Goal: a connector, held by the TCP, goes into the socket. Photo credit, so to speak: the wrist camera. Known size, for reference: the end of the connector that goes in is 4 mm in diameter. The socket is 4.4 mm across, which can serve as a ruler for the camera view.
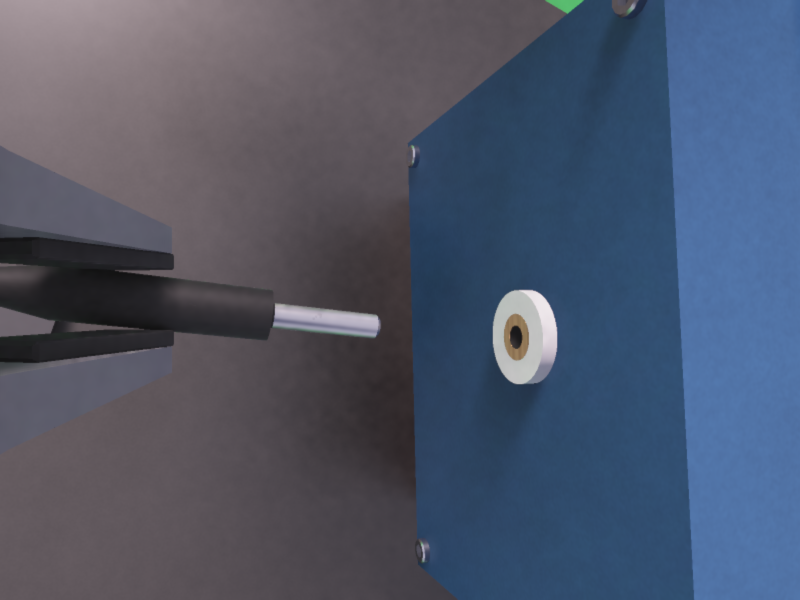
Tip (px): [377, 327]
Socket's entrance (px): [516, 337]
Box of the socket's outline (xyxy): [509, 325, 522, 348]
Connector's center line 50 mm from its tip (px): [37, 290]
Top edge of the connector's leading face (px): [378, 318]
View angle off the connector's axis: 72°
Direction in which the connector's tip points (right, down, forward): [0.94, 0.12, 0.33]
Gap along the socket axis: 2.8 cm
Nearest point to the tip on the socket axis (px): [372, 340]
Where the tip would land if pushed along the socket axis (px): [523, 324]

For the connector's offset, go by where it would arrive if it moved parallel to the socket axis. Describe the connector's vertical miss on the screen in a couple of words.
Too far up

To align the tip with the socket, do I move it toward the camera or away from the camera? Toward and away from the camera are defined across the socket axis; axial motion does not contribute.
Away

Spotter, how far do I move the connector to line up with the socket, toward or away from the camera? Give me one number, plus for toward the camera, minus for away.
-3 mm

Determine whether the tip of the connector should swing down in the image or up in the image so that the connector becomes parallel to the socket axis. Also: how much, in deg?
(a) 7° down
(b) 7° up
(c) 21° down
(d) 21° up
b

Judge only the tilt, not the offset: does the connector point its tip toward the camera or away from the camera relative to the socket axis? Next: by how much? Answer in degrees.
Toward, 1°
